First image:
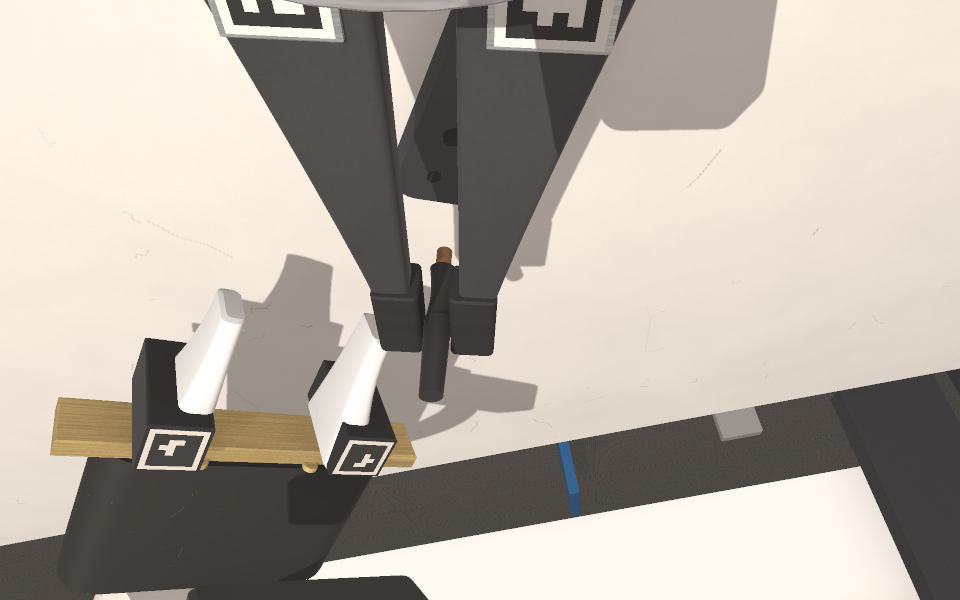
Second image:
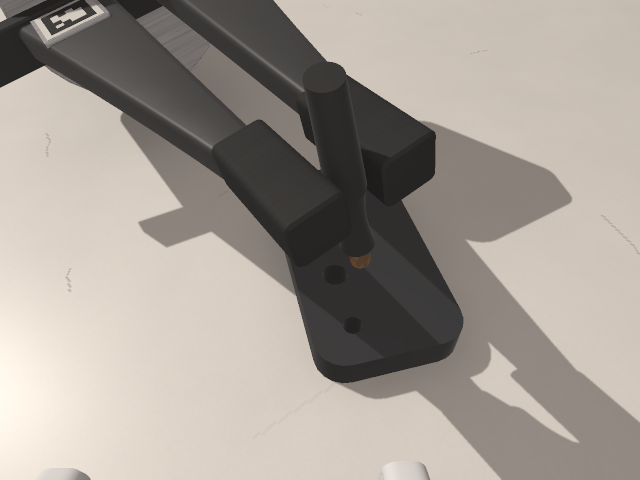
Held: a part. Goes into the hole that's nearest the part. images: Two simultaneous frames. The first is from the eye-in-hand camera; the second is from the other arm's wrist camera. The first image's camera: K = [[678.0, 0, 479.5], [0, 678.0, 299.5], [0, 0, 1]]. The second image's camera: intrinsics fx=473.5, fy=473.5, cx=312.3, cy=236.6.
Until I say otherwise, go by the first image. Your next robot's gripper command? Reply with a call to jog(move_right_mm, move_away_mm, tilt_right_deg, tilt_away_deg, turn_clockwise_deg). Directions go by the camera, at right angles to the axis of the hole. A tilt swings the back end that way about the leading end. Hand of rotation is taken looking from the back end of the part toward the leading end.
jog(0.0, -1.1, 11, 2, 0)
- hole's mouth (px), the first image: [434, 177]
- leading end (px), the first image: [444, 250]
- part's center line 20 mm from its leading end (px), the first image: [438, 316]
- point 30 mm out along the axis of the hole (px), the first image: [446, 264]
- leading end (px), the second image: [360, 260]
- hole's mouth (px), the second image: [352, 325]
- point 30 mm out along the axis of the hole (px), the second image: [358, 239]
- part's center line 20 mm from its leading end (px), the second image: [346, 191]
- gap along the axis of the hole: 24.9 mm
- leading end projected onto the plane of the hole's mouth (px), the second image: [355, 328]
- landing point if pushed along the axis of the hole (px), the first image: [434, 179]
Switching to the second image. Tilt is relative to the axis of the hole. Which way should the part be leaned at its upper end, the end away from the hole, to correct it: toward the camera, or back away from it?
Back away from it
